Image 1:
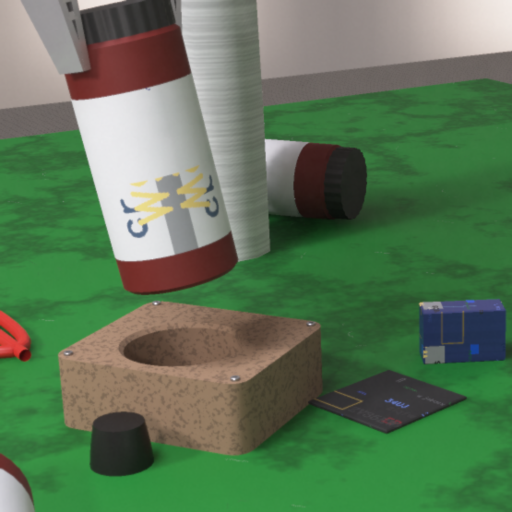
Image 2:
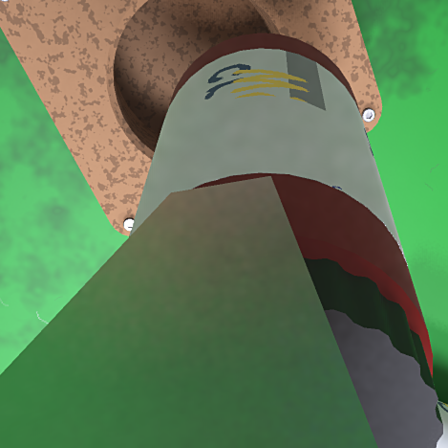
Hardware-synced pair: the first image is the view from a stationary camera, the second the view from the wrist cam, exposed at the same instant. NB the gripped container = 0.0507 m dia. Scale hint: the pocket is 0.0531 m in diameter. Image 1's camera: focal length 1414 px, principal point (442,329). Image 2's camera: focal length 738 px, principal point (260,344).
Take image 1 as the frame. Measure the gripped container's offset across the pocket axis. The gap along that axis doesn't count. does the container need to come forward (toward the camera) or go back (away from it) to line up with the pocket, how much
back, 13.5 mm
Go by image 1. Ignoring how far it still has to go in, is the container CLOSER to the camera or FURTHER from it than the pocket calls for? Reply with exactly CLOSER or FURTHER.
CLOSER
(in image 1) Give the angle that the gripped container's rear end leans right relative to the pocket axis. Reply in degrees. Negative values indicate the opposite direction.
-11
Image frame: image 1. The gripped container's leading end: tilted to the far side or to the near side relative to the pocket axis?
Near side
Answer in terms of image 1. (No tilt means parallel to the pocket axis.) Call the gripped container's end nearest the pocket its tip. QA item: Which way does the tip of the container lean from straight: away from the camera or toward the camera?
The tip leans 4° toward the camera.
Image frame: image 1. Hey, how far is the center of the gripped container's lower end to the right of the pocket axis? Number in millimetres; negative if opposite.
1.6
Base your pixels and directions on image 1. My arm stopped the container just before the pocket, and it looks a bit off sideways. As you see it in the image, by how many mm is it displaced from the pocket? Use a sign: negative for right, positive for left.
-1.6 mm
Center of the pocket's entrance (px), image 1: (182,343)
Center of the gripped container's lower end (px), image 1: (182,276)
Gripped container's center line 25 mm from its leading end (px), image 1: (167,221)
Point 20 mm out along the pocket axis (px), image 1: (180,301)
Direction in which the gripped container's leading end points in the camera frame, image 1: [0.19, 0.93, 0.30]
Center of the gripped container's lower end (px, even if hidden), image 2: (263,132)
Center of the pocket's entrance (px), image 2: (203,81)
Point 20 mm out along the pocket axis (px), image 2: (211,95)
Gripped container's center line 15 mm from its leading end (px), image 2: (263,154)
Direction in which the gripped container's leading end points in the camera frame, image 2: [0.00, -0.60, 0.80]
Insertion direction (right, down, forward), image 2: [-0.17, -0.50, 0.85]
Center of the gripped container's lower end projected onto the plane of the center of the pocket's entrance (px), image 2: (243,102)
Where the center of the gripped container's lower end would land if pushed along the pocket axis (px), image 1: (187,353)
